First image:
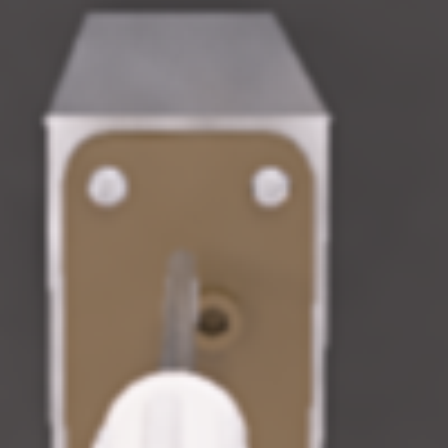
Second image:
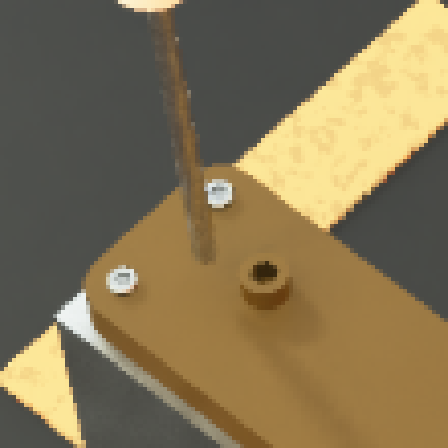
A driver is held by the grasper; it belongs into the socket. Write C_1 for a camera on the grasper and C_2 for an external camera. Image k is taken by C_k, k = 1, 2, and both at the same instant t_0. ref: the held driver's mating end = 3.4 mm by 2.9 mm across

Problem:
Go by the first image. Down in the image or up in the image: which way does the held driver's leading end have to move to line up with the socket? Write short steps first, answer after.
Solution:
Leading end at (182, 262), socket at (212, 322)
Gap along the axis ≈ 1.0 mm
Pushed straight in, it lands at (181, 260)
Its miss has a component of 62.0 px up in the image
Scale that way ≈ 8.4 px/mm
Offset = 62.0 / 8.4 = 7.4 mm
=> down
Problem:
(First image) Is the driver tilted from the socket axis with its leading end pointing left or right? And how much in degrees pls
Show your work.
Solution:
Leading end at (182, 262)
50 mm back along its center line: (176, 385)
If it were straight, that would be at (186, 382)
The difference has a component of 9.9 px left
At about 11.01 px/mm, that's 9.9 / 11.01 = 0.9 mm
Its tail end leans asin(0.9 / 50) = 1° that way, so its leading end points right
=> right, 1°
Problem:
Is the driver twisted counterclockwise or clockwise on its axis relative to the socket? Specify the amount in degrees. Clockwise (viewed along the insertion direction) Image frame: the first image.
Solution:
Can't tell exactly from this view: somewhere between 14° clockwise and 24° counterclockwise. I'd look again from closer, or from another side.
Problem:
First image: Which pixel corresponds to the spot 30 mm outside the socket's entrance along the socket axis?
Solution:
(219, 395)
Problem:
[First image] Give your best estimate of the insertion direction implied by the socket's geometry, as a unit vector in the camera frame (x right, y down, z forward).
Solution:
[0.00, -0.32, 0.95]
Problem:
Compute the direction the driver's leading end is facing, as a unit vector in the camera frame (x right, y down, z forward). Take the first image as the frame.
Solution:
[0.02, -0.33, 0.94]
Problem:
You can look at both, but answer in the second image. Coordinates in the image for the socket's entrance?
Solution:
(264, 272)
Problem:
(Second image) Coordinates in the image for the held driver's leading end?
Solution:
(206, 255)
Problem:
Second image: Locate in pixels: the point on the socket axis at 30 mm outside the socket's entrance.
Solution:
(245, 148)
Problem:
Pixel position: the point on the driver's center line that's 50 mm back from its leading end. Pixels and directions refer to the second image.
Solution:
(166, 47)
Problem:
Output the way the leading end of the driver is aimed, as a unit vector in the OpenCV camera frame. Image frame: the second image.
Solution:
[-0.01, 0.50, 0.86]
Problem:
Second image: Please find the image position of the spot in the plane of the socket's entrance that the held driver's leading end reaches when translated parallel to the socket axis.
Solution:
(206, 259)
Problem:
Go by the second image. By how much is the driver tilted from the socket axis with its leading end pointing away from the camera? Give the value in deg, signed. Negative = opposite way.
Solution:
1
